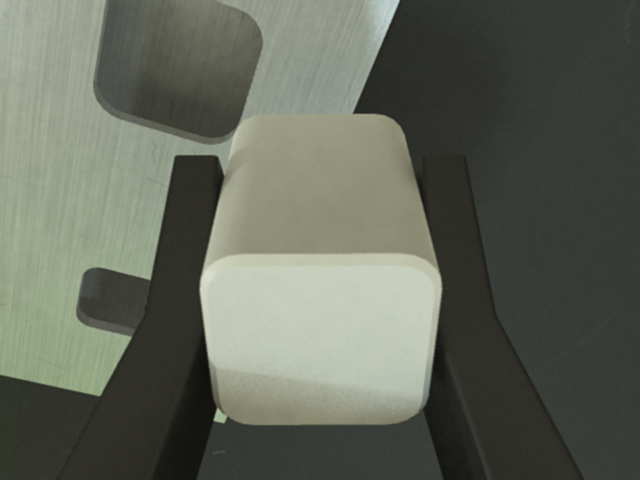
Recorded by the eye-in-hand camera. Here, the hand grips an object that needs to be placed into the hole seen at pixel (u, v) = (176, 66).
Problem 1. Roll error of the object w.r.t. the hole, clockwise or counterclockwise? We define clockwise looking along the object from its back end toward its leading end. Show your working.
Across its leading end, its midline runs from (243, 188) to (395, 187)
Matched to the hole, that would run from (245, 166) to (389, 209)
So it's rolled about 19° counterclockwise
Final answer: Counterclockwise
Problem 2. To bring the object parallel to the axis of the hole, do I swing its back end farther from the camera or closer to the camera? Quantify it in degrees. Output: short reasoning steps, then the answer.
If it were straight, the object would be seen about 32° from end-on
It's seen about 30° from end-on
Its back end leans 32 - 30 = 2° closer to the camera, so its leading end points farther from the camera
Final answer: Farther, 2°
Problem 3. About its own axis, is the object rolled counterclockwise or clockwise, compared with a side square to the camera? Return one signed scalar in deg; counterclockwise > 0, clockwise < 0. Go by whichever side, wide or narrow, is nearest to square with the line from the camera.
-1
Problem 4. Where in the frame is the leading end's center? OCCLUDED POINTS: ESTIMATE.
(319, 188)
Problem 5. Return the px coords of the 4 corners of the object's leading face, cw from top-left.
(237, 117), (400, 117), (390, 250), (247, 250)
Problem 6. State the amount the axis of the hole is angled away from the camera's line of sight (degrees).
25°
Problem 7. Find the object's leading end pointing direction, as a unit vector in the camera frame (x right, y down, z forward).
[-0.01, -0.56, 0.83]
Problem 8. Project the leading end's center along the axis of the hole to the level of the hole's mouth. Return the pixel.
(319, 98)
